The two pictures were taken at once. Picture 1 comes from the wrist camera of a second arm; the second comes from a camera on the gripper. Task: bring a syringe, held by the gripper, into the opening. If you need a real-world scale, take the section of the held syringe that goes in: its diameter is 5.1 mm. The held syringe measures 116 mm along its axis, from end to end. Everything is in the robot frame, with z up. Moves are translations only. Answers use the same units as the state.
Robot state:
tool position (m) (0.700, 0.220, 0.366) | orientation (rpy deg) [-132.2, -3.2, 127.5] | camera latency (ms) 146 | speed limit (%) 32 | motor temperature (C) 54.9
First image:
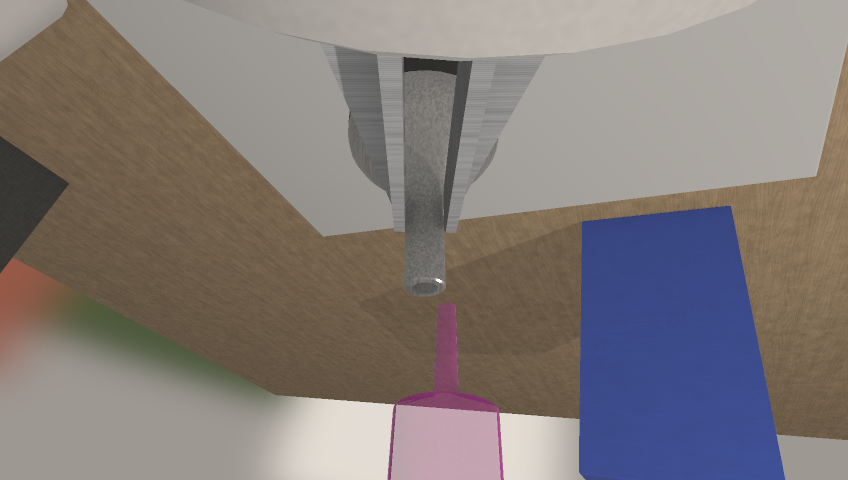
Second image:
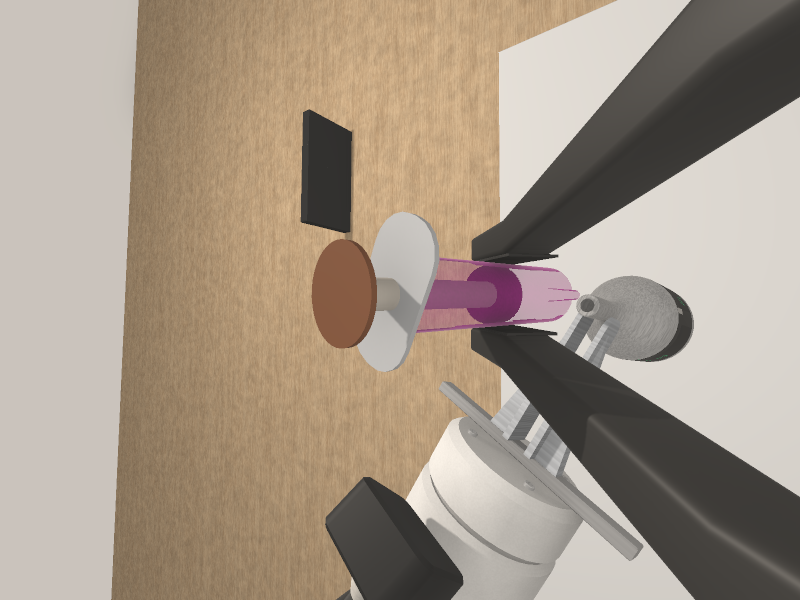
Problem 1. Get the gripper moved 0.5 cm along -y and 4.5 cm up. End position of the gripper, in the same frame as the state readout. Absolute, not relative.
(0.700, 0.215, 0.411)
